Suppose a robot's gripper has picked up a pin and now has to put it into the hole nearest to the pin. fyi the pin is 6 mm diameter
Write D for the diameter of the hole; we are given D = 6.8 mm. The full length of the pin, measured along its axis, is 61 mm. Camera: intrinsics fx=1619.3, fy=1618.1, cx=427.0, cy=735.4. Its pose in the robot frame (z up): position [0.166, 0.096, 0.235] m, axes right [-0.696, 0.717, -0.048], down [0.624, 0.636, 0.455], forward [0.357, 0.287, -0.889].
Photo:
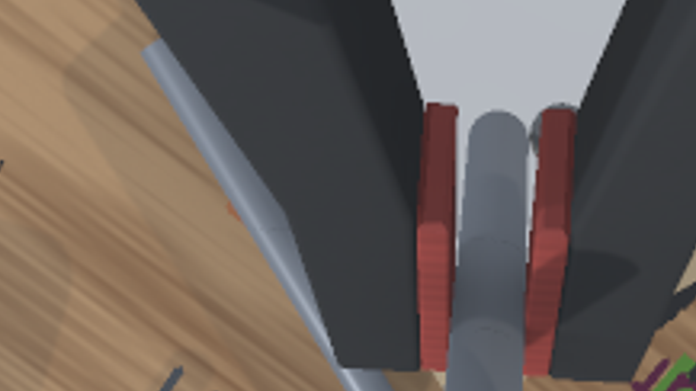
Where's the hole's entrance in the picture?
(560, 136)
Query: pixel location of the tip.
(498, 140)
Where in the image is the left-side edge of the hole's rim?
(529, 135)
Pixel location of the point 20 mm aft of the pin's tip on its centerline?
(493, 229)
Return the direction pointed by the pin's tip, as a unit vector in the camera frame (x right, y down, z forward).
[0.06, -0.67, 0.74]
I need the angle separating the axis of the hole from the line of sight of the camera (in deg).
7
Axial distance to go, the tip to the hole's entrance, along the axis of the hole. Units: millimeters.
Unclear when looking along the axis: about 5 to 25 mm. A side view would help.
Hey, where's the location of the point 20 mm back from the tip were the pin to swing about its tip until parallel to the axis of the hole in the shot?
(496, 170)
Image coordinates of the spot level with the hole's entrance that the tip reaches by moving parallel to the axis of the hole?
(500, 116)
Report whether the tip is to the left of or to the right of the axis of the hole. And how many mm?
7 mm left
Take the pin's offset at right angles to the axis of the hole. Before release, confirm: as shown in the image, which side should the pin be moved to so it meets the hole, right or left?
Right
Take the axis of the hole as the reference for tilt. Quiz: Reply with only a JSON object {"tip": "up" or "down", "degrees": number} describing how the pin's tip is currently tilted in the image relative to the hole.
{"tip": "up", "degrees": 15}
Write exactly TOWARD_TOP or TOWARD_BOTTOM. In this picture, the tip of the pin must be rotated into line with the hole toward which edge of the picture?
TOWARD_BOTTOM
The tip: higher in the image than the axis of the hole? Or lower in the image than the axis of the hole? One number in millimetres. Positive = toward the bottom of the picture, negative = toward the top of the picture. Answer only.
-2
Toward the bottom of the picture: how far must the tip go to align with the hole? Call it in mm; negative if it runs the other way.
+2
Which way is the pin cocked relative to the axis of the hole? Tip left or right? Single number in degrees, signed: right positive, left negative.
+1
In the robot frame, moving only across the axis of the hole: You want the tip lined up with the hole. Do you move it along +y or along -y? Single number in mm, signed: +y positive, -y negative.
+6
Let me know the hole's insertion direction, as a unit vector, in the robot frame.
[0.00, 0.00, -1.00]
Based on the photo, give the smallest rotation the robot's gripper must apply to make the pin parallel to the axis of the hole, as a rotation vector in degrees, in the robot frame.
[10, -11, 0]
